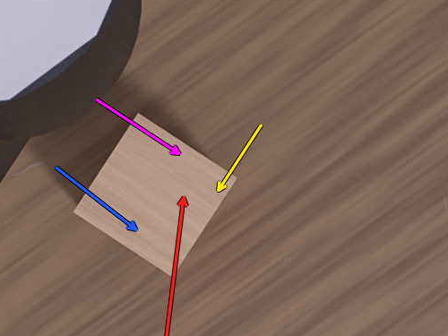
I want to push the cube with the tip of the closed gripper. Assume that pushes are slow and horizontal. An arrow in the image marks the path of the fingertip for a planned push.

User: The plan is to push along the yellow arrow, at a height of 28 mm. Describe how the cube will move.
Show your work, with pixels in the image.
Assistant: The push goes from (261, 125) to (218, 190).
In the image, it goes mostly down.
The center of mass is at (154, 195).
The push's line passes right of the center of mass.
Pushing down, right of the center of mass, turns it clockwise.
Answer: It slides, and turns clockwise by about 15° (seen from above).
